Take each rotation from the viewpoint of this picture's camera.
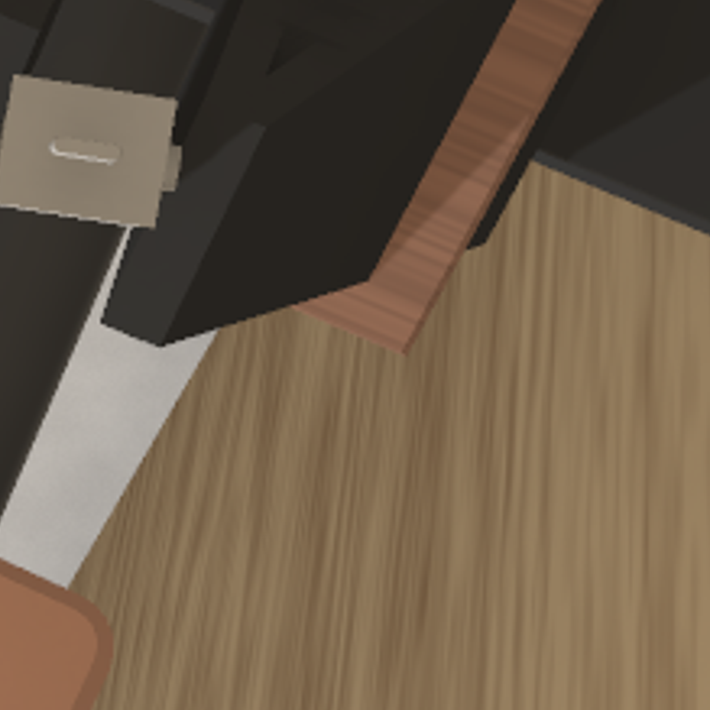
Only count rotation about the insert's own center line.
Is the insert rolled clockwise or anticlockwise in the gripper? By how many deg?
anticlockwise, 14 deg
